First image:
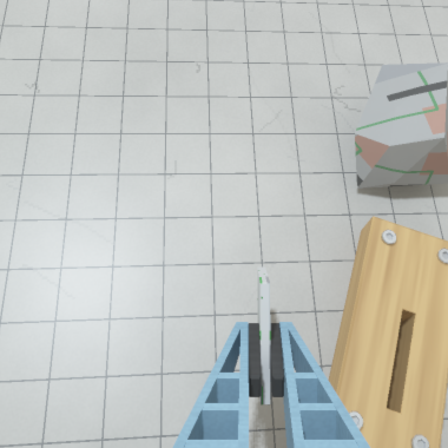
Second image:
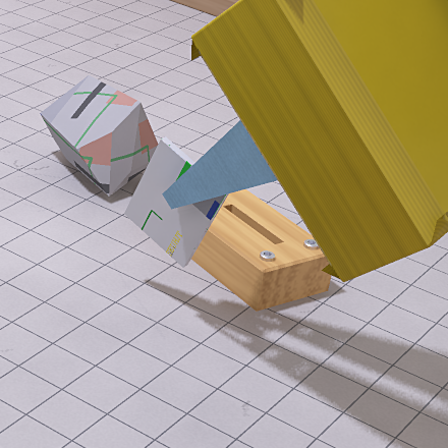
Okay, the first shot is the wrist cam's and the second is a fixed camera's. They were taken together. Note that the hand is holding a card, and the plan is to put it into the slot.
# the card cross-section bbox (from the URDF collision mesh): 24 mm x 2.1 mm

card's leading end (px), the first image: (261, 314)
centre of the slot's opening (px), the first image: (401, 358)
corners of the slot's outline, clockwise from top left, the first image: (402, 309), (415, 313), (400, 413), (386, 408)
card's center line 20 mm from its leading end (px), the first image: (263, 330)
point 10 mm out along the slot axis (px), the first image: (415, 353)
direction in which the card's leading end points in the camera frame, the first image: [0.00, 0.17, 0.99]
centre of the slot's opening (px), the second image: (253, 223)
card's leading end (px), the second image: (155, 239)
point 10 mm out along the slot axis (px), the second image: (258, 194)
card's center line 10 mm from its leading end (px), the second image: (167, 217)
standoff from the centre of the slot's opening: 4.5 mm
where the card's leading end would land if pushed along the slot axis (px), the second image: (153, 252)
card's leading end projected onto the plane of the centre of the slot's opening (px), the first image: (259, 318)
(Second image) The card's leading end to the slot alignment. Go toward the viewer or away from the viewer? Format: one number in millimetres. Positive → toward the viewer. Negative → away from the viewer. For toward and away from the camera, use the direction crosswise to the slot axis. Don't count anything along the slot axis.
-27.4
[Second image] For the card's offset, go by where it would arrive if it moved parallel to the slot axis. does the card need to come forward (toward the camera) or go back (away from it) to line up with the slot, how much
back, 27.4 mm
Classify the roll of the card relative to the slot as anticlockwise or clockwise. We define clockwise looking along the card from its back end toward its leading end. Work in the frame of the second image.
anticlockwise
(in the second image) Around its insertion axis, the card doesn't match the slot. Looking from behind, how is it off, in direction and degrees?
Counter-clockwise by 19°
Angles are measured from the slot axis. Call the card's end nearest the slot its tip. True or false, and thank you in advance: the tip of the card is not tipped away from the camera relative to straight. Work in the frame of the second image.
False
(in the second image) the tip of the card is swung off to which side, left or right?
left
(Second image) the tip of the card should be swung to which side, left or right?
right
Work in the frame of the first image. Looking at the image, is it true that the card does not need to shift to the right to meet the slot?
No
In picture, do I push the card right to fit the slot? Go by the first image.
Yes
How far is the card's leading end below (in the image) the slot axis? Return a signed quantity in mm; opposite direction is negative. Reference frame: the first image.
-9.5
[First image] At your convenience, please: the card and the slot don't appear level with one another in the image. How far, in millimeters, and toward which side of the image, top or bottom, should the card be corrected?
Toward the bottom, 9.5 mm
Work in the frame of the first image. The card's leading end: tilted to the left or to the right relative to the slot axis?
right
